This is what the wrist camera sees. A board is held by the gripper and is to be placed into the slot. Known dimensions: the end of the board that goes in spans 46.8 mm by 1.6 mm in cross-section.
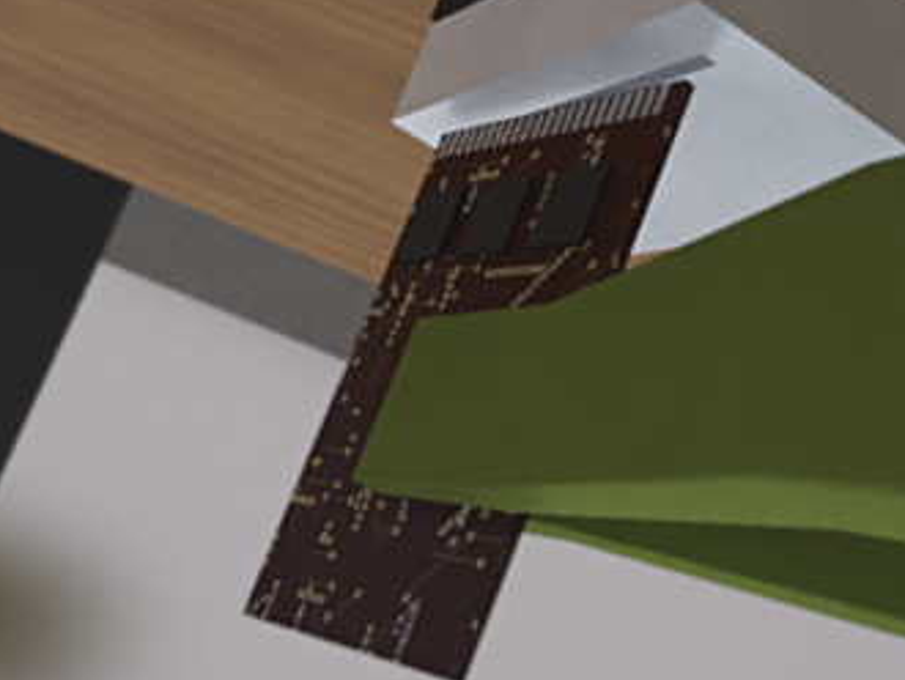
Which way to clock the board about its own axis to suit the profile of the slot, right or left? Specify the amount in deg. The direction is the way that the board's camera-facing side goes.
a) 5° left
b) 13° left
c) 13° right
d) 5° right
a
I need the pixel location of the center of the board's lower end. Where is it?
[556, 111]
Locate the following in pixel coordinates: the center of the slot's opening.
[583, 101]
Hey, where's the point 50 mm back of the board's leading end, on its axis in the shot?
[400, 494]
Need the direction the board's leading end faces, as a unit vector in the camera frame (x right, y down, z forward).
[0.38, -0.91, 0.18]
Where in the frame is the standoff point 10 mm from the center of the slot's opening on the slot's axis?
[554, 175]
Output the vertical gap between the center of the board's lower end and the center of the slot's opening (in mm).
2.0 mm
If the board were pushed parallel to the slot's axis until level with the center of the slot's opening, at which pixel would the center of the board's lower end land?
[562, 96]
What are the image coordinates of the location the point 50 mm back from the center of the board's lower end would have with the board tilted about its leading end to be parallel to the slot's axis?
[400, 494]
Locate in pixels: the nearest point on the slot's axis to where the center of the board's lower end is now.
[577, 116]
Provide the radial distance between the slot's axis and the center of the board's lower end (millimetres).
2.7 mm
